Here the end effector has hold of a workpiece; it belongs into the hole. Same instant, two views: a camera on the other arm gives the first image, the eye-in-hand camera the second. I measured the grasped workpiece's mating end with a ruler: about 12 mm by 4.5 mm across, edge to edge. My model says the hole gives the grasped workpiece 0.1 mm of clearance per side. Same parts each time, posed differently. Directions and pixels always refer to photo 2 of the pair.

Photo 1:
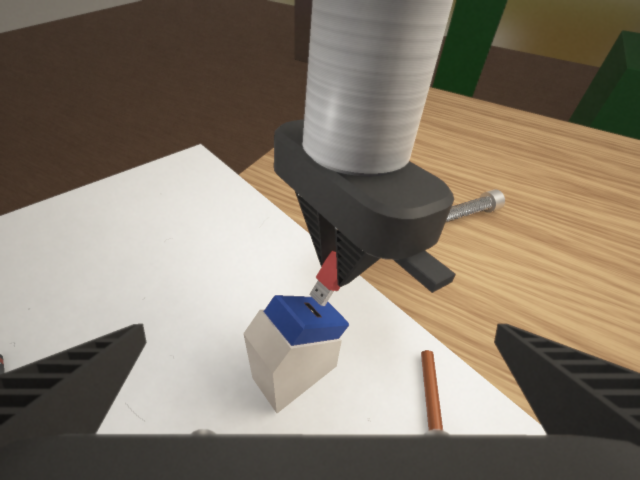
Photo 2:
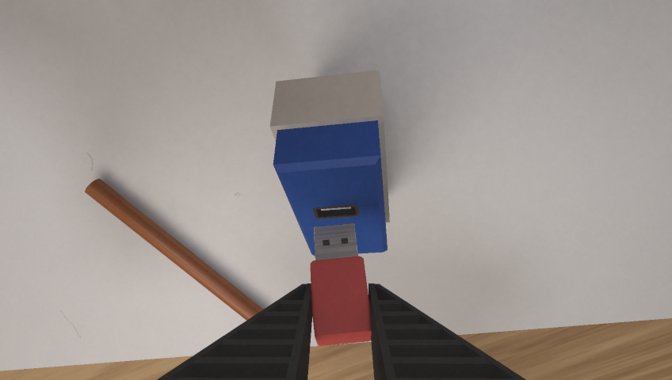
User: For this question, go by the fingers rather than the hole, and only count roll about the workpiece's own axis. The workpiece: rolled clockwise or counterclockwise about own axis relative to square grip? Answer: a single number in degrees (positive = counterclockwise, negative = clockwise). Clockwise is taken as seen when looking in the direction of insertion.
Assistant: 3

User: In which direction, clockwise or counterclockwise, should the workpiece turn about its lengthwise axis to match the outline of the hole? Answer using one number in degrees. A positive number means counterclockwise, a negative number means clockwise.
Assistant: 5

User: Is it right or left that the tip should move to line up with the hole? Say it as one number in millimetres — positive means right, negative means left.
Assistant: 1
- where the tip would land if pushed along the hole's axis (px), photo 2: (334, 205)

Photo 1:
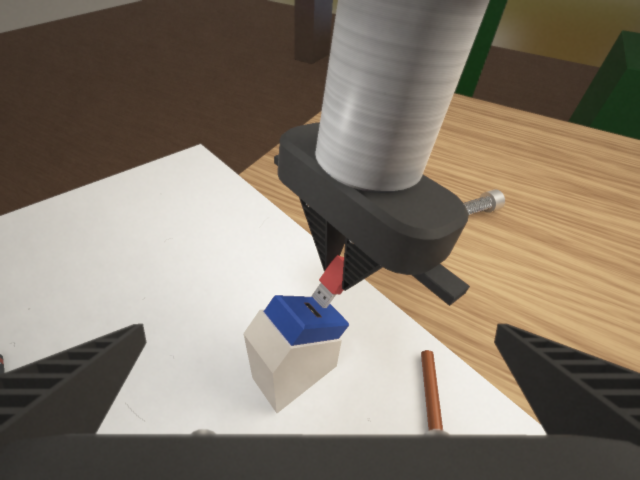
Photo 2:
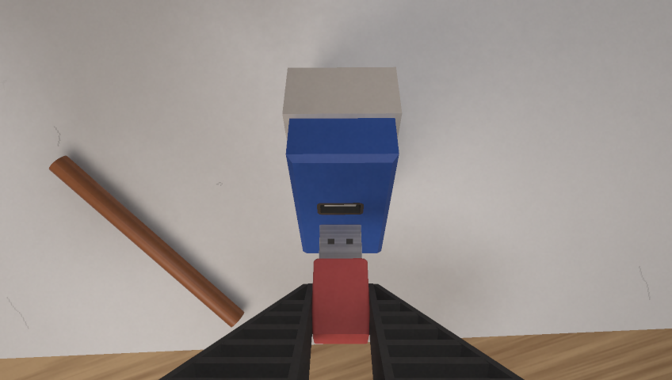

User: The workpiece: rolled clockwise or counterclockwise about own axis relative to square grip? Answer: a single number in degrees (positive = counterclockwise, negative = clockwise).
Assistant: 0

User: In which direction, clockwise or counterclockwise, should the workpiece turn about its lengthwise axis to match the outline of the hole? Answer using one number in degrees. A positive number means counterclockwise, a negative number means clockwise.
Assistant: 0

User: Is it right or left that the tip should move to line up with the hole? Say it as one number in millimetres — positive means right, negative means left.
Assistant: 0
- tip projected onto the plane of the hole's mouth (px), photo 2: (340, 208)

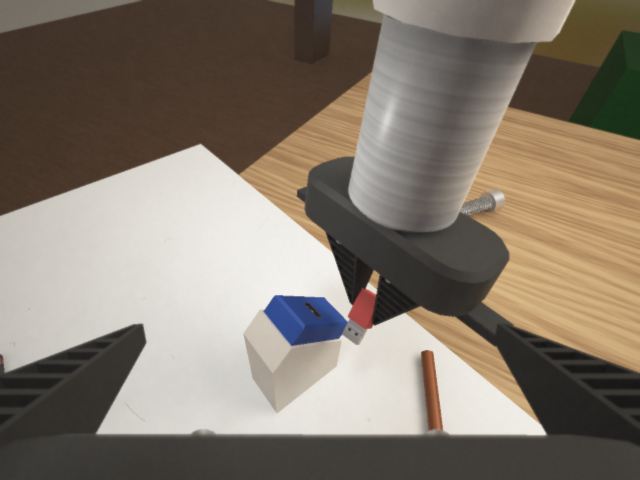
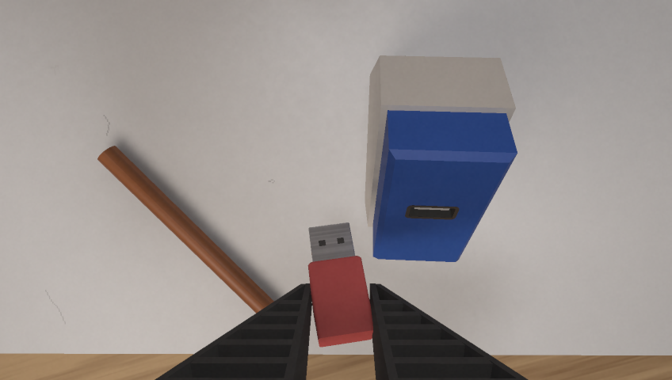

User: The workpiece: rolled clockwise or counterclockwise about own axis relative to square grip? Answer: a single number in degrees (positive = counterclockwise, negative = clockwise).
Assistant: 0

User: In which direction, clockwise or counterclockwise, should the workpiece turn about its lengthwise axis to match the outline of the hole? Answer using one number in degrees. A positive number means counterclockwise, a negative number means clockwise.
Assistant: 0

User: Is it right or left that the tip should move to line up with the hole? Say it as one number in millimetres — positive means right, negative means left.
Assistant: 29
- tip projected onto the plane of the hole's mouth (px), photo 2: (329, 224)
